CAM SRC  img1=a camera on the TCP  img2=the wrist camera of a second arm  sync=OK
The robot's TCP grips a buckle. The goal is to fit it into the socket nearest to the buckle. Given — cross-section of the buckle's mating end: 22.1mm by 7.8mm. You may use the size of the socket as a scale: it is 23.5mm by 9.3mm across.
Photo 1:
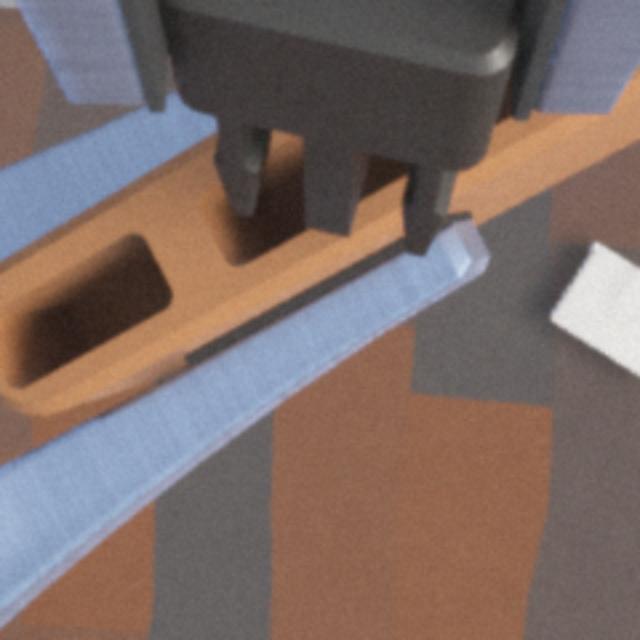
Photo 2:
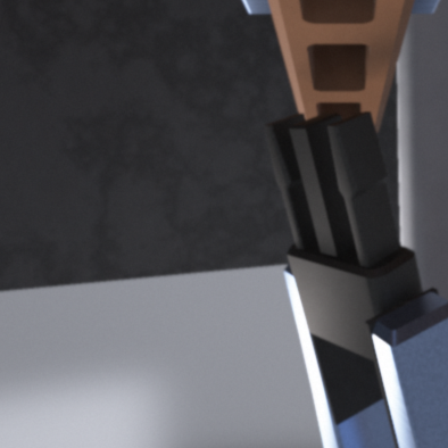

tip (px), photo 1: [337, 198]
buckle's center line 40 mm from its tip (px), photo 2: [365, 327]
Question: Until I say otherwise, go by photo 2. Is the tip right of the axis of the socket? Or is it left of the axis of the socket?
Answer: left
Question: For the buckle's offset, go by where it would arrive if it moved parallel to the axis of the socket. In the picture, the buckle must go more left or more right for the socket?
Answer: More right
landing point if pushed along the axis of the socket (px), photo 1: [355, 198]
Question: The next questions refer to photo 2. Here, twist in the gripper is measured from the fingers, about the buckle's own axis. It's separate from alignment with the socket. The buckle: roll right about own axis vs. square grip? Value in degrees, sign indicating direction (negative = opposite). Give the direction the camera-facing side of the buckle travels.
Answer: 13
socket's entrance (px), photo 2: [339, 70]
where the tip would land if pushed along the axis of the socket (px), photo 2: [314, 78]
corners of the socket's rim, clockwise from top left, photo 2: [306, 43], [371, 43], [364, 91], [313, 91]
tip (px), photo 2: [314, 119]
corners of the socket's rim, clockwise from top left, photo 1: [192, 195], [381, 84], [421, 167], [231, 273]
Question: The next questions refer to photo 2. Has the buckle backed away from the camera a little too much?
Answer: Yes
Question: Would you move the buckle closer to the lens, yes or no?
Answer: Yes
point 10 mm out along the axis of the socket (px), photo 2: [338, 130]
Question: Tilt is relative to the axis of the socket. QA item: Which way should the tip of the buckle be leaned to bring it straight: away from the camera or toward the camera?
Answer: The tip should be leaned 24° away from the camera.
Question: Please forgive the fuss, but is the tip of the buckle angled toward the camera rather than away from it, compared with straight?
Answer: Yes
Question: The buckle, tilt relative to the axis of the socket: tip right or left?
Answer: left
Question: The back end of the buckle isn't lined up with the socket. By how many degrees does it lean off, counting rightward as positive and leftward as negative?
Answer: +13°
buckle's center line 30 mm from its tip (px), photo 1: [340, 50]
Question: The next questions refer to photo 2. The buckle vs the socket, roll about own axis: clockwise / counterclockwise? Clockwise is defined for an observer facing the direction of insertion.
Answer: clockwise
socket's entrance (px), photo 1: [304, 181]
